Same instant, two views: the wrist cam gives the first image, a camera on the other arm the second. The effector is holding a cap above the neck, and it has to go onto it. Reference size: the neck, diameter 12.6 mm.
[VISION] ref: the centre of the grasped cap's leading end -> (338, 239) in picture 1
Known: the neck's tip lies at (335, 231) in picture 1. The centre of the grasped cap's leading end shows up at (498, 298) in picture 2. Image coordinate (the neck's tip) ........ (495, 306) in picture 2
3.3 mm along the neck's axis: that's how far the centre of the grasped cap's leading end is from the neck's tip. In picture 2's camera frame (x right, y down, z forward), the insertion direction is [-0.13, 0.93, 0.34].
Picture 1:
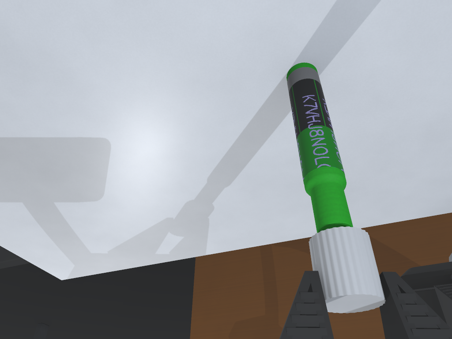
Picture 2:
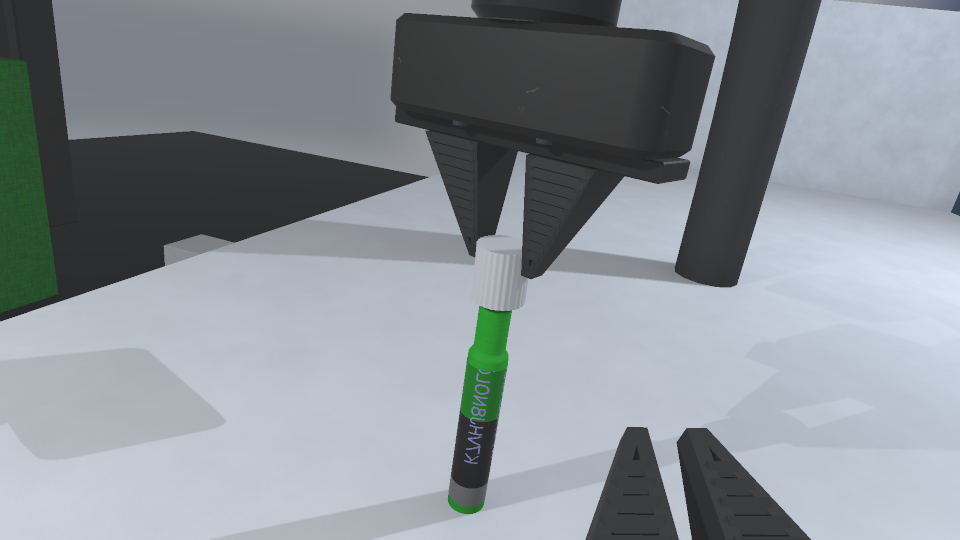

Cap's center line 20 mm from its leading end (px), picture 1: (350, 298)
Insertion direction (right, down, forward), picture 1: [0.01, -0.76, 0.65]
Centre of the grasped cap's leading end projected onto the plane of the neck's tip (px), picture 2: (497, 306)
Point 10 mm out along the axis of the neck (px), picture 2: (499, 281)
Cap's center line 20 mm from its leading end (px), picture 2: (504, 248)
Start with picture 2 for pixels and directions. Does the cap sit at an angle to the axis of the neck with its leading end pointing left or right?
Right
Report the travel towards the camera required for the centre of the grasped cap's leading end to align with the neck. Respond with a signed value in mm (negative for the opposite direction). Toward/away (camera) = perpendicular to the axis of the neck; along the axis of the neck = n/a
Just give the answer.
-0.2
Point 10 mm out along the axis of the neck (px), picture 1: (340, 258)
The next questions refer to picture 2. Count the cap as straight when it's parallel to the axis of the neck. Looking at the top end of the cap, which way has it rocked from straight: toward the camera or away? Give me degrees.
Toward the camera, 3.2°
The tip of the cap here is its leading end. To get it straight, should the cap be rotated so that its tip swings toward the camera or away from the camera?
Toward the camera
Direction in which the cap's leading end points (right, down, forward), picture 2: [-0.09, 0.92, 0.39]
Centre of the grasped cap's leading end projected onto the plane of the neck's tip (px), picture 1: (336, 231)
